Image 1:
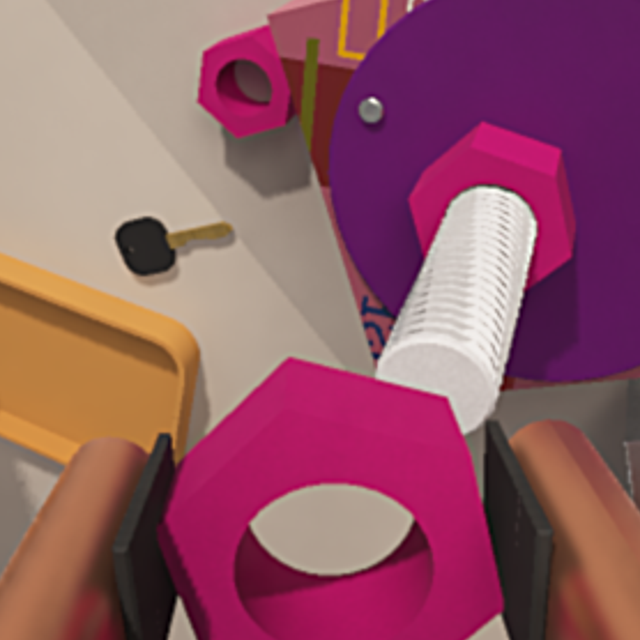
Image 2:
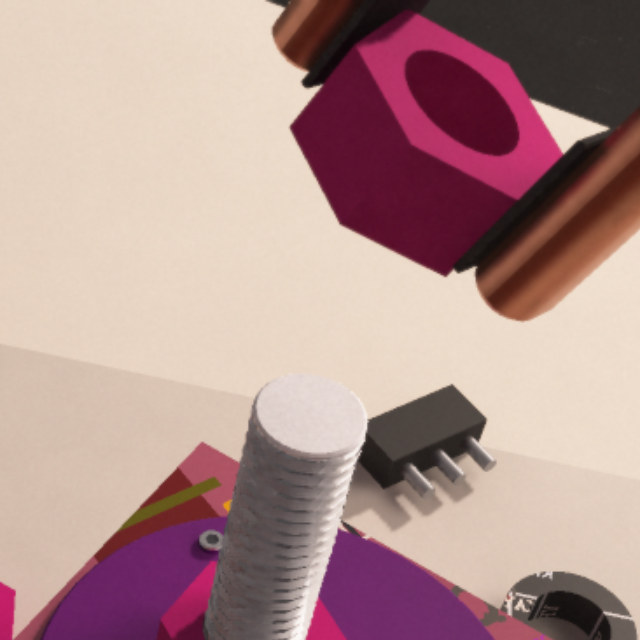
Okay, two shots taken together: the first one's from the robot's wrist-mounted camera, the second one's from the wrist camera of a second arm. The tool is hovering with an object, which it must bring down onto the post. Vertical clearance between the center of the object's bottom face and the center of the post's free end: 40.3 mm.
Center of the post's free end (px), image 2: (310, 412)
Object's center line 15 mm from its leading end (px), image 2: (453, 111)

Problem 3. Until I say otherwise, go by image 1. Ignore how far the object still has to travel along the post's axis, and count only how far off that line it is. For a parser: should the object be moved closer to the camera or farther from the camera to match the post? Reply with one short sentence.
It should be moved farther from the camera.
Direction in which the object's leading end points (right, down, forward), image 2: [-0.44, 0.52, 0.73]

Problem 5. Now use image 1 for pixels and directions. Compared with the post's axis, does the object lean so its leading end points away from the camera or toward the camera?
Away

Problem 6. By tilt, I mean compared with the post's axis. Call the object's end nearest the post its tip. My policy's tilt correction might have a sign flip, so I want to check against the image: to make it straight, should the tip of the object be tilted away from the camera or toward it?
The tip should be tilted toward the camera.

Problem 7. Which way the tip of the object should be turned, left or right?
It should be turned to the right.

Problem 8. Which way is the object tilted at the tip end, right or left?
Left
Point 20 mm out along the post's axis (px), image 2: (333, 324)
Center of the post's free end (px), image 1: (433, 392)
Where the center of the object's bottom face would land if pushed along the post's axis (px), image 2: (340, 369)
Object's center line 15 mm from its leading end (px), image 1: (333, 564)
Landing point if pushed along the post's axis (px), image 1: (407, 327)
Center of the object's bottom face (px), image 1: (330, 500)
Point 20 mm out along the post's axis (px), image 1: (404, 471)
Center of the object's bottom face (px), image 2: (391, 181)

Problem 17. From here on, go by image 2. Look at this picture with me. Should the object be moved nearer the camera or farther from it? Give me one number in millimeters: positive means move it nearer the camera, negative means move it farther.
+11.7 mm
